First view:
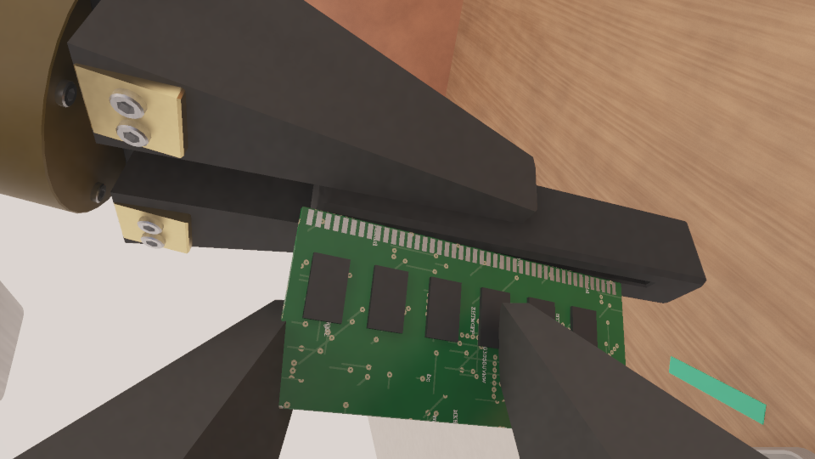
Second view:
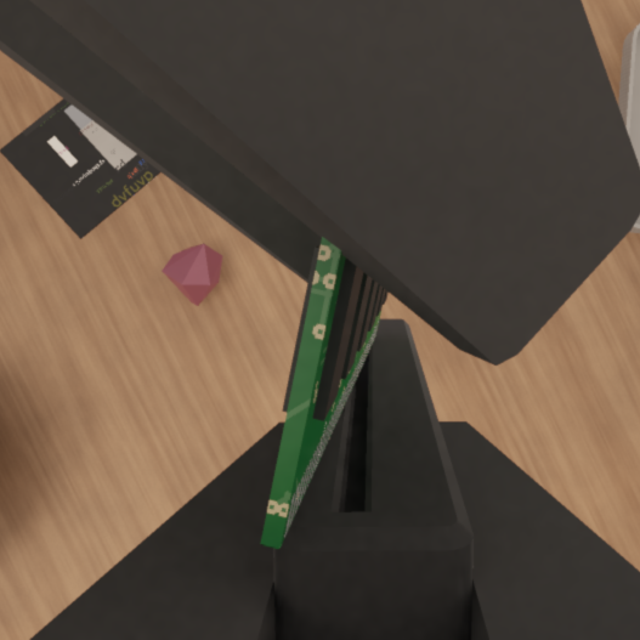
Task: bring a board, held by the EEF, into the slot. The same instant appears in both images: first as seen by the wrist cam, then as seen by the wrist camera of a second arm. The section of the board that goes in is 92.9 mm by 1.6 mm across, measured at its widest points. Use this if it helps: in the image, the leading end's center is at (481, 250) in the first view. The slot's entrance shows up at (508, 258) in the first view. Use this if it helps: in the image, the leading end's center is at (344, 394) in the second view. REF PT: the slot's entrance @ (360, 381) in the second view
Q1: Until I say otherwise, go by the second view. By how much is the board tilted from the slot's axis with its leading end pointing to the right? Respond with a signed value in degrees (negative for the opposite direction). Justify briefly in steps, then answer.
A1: Leading end at (344, 394)
10 mm back along its center line: (358, 328)
If it were straight, that would be at (343, 326)
The difference has a component of 14.5 px to the right
At about 6.94 px/mm, that's 14.5 / 6.94 = 2.1 mm
Its tail end leans asin(2.1 / 10) = 12° that way, so its leading end points to the left
Answer: -12
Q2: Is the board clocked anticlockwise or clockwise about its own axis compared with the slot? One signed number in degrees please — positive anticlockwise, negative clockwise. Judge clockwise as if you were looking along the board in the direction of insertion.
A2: -5
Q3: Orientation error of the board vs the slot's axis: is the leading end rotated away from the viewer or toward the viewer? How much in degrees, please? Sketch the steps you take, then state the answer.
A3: If it were straight, the board would be seen about 75° from end-on
It's seen about 73° from end-on
Its tail end leans 75 - 73 = 2° toward the viewer, so its leading end points away from the viewer
Answer: 2° away
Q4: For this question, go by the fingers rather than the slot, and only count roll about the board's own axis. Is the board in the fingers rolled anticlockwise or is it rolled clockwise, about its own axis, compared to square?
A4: clockwise
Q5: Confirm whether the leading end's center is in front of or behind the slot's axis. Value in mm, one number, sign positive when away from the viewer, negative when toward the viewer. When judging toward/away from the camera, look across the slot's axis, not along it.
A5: -8.9
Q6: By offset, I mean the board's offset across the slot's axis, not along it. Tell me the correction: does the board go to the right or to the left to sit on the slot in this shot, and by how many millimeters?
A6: To the right, 2.5 millimeters
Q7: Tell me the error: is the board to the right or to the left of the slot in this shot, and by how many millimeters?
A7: To the left, 2.5 millimeters
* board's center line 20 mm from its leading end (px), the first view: (478, 329)
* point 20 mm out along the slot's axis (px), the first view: (516, 331)
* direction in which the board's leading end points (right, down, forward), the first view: [0.09, -0.94, 0.34]
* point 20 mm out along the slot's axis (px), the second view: (360, 255)
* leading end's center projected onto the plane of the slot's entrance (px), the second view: (344, 396)
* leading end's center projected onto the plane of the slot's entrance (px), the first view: (481, 248)
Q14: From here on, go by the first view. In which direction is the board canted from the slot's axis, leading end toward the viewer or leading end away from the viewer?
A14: toward
